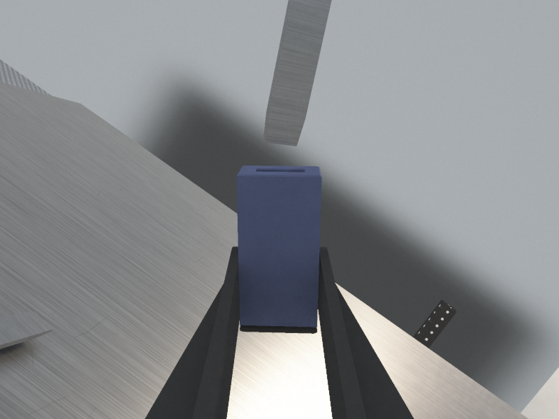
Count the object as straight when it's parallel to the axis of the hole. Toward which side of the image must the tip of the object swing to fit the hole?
Right
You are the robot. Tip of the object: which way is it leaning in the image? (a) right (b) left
b
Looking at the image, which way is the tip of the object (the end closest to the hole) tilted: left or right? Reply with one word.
left
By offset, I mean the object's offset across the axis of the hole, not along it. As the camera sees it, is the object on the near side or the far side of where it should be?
the far side
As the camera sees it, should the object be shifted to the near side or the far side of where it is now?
the near side
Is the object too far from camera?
Yes
